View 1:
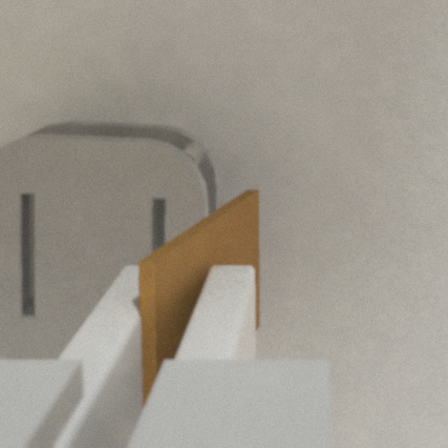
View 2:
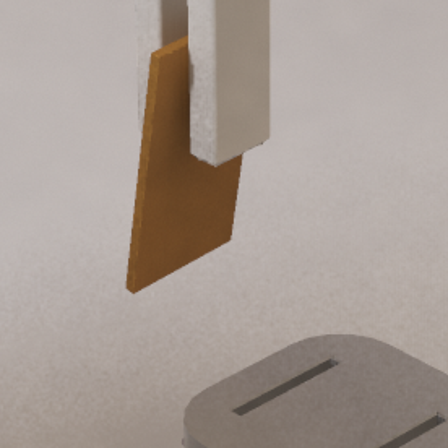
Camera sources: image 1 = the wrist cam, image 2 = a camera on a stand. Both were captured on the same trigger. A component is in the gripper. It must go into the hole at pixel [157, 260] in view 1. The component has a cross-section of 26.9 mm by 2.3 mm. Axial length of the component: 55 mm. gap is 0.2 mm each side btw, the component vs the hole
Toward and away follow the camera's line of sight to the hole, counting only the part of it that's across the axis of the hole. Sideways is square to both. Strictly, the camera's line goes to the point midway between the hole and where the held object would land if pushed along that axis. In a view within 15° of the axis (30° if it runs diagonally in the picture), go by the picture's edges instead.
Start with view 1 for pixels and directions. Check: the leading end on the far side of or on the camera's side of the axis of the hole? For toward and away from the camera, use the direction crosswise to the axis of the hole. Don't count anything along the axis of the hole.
camera's side
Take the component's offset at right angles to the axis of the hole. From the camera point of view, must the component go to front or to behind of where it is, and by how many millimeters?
To behind, 15.4 mm
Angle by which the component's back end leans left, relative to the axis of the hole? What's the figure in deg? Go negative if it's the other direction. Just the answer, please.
11
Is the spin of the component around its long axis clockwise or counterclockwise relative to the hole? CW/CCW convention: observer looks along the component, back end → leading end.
counterclockwise
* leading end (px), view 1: (254, 258)
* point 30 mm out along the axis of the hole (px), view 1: (129, 306)
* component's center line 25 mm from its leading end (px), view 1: (215, 295)
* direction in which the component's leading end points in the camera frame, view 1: [0.19, -0.11, 0.98]
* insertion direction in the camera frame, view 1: [0.00, -0.14, 0.99]
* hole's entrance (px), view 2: (286, 385)
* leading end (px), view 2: (178, 264)
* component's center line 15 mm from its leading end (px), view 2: (186, 204)
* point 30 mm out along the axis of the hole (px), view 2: (286, 252)
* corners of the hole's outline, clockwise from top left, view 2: (231, 409), (330, 356), (340, 361), (240, 414)
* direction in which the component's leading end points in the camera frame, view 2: [-0.07, 0.75, 0.65]
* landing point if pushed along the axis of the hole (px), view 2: (180, 356)
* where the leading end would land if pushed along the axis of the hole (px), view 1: (260, 230)
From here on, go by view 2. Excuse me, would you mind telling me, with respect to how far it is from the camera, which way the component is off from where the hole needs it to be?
Too far from the camera
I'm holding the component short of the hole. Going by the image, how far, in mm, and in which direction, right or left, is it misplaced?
20.8 mm, left
